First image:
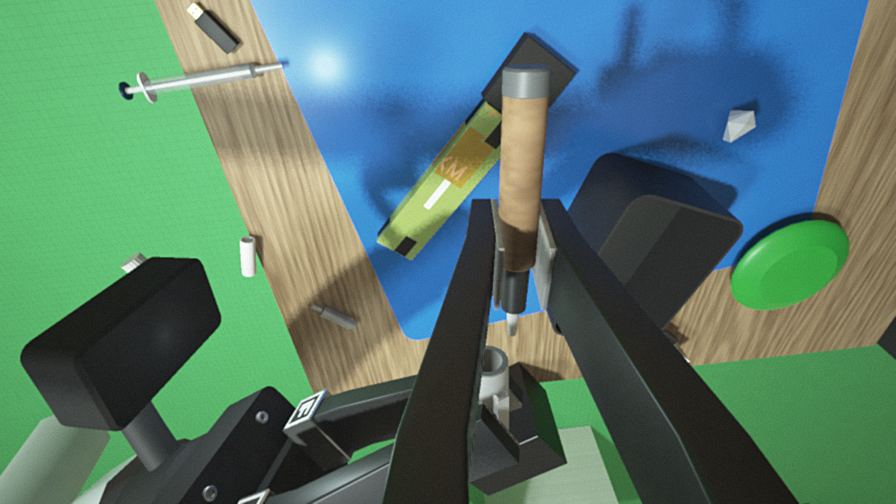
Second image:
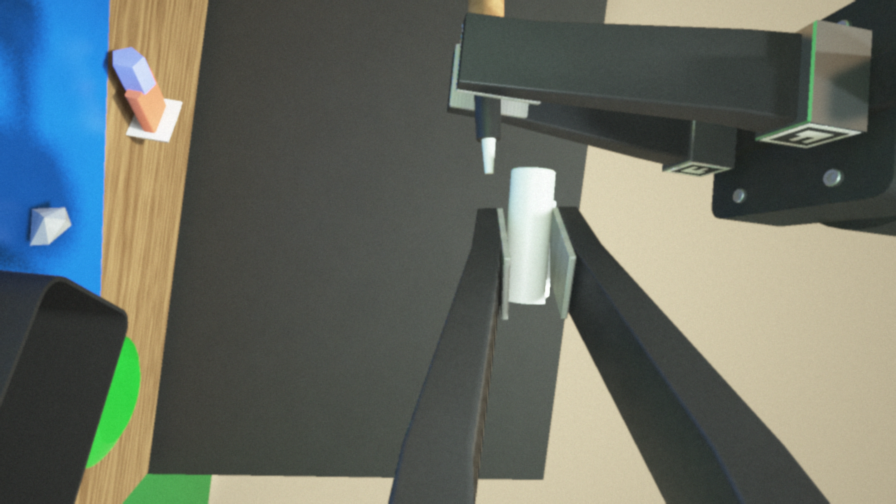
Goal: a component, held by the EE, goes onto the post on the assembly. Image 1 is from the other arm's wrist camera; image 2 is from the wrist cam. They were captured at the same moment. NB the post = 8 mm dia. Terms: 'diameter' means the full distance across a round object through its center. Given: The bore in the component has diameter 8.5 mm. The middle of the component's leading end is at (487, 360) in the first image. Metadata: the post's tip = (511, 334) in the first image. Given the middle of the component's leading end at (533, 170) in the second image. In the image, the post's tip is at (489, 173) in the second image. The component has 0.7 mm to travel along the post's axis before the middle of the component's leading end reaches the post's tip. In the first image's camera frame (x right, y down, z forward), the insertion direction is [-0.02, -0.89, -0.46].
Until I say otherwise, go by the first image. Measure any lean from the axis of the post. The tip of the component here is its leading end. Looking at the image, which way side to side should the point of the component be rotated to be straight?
Right
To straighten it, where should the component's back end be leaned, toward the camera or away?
It should be leaned toward the camera.
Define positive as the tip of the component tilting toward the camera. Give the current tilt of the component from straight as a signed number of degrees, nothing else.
5
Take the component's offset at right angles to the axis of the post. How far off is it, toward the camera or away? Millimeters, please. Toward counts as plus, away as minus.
+11 mm
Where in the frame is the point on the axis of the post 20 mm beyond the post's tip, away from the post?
(509, 383)
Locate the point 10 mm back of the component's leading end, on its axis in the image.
(488, 384)
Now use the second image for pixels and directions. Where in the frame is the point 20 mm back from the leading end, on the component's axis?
(527, 243)
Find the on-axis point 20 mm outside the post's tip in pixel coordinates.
(490, 242)
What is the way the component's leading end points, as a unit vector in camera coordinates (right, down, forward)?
[0.08, -1.00, -0.01]
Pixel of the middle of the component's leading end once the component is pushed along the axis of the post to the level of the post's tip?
(533, 168)
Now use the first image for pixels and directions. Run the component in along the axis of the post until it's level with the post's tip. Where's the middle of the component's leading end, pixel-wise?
(487, 358)
